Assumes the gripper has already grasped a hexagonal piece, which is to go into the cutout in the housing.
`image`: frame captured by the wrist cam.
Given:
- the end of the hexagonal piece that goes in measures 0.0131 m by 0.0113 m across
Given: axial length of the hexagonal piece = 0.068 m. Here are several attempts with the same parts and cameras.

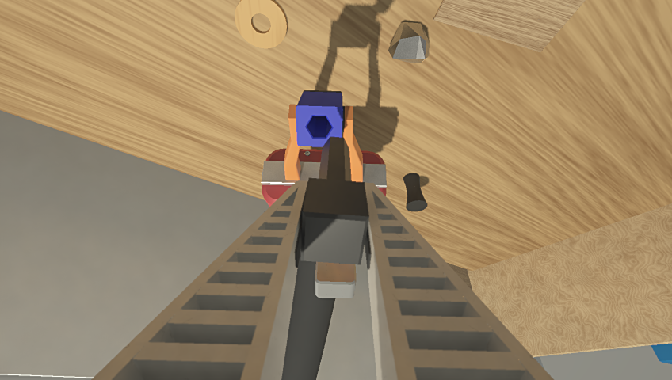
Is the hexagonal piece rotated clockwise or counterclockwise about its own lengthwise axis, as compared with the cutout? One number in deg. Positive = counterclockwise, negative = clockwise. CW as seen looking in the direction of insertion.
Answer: -3
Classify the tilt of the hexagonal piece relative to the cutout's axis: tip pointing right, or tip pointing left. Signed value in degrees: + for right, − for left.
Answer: 0
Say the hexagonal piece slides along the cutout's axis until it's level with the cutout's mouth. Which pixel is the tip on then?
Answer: [336, 127]

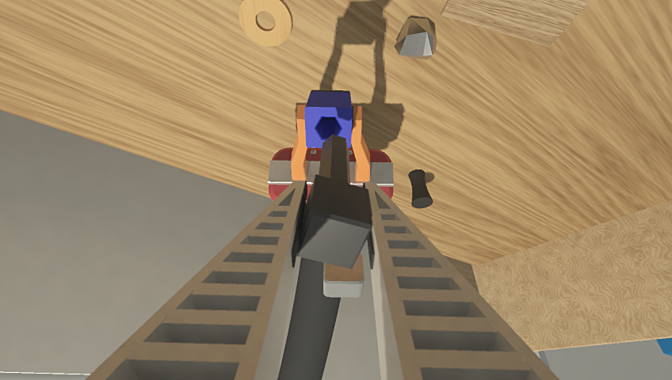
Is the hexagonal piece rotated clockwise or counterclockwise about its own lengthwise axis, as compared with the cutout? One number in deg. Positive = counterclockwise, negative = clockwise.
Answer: -17
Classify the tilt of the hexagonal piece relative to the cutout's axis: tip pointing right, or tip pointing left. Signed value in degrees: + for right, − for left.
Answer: 0
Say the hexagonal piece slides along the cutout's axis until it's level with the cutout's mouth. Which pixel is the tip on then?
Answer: [336, 127]

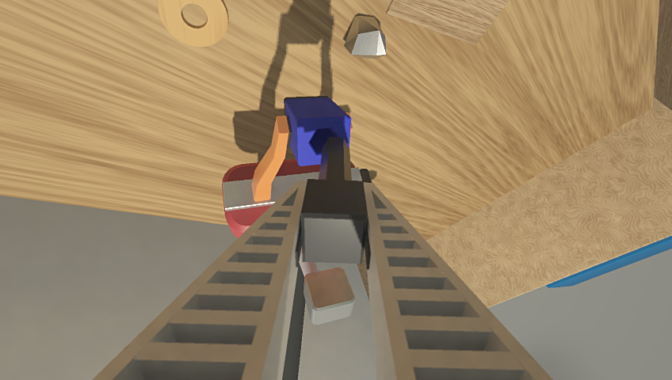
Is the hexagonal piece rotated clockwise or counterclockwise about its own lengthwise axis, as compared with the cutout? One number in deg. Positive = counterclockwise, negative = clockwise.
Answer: 0
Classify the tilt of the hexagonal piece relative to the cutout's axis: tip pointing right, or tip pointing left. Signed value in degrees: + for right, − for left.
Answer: 18
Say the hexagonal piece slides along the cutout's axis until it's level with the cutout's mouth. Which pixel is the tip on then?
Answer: [334, 146]

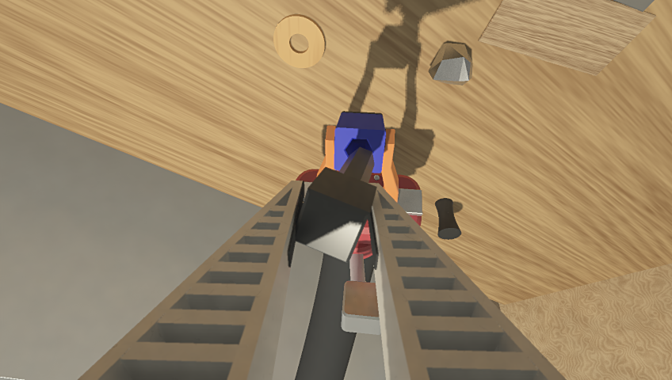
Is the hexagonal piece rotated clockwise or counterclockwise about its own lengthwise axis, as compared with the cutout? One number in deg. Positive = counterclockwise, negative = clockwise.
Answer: -16
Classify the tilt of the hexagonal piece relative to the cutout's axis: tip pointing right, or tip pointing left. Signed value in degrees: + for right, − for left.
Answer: 7
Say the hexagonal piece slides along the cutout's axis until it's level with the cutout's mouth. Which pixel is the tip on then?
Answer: [362, 151]

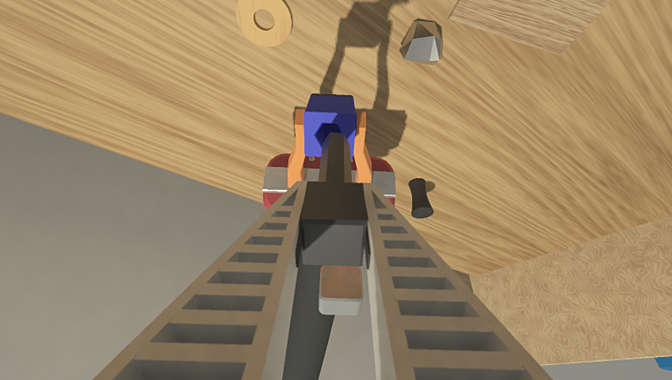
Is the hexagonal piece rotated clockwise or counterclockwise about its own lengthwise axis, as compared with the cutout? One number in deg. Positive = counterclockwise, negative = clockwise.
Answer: 1
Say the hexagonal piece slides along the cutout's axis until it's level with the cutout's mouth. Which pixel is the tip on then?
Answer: [336, 135]

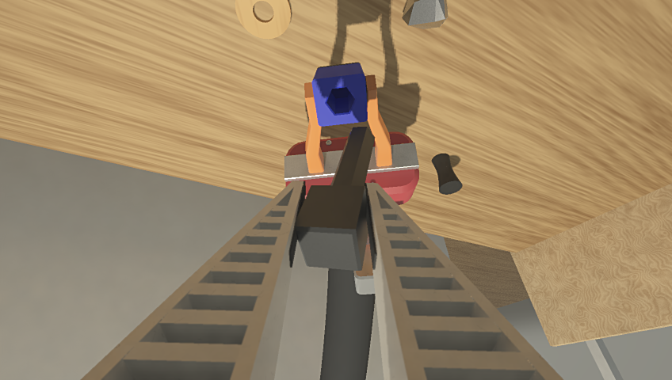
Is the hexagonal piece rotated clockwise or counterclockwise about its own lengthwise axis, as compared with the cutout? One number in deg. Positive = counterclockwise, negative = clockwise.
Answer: 1
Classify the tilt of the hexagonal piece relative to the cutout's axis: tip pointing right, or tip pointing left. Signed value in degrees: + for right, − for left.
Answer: 12
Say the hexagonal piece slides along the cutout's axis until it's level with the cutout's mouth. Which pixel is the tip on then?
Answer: [359, 124]

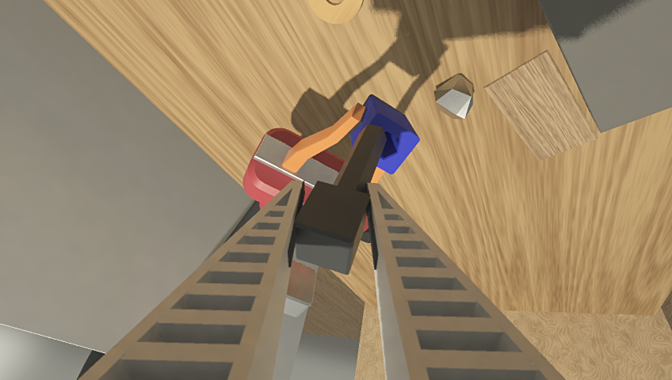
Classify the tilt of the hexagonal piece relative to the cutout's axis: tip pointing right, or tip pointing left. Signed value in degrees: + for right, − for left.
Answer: 20
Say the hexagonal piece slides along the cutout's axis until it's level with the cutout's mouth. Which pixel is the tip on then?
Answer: [371, 131]
